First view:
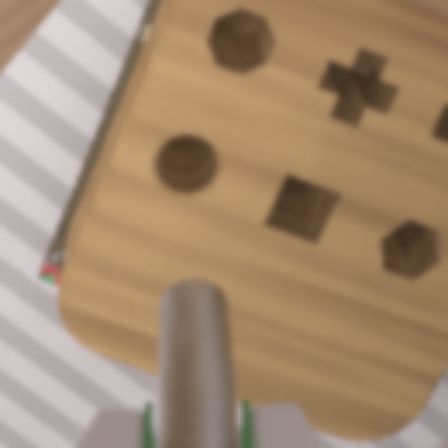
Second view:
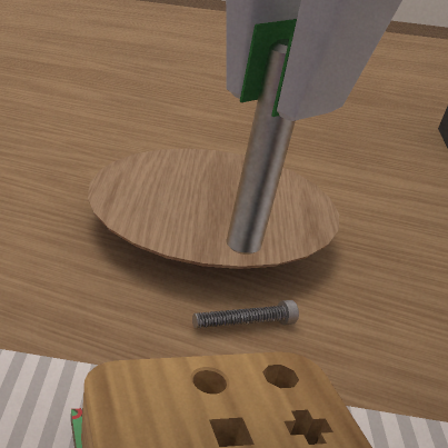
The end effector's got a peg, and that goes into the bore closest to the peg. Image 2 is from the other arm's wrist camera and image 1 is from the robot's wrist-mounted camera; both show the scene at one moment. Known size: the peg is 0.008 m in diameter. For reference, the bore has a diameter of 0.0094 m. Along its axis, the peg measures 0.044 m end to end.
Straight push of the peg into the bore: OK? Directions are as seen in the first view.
Yes. It's lined up and straight, so guide it straight in.
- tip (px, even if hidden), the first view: [194, 305]
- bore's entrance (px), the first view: [187, 166]
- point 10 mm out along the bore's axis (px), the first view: [188, 192]
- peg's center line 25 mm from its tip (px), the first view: [197, 422]
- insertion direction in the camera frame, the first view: [0.13, -0.32, 0.94]
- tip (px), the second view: [242, 247]
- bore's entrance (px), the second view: [210, 380]
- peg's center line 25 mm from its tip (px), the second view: [268, 143]
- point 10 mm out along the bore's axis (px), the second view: [216, 353]
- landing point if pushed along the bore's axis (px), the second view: [210, 381]
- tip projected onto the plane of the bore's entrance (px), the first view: [190, 167]
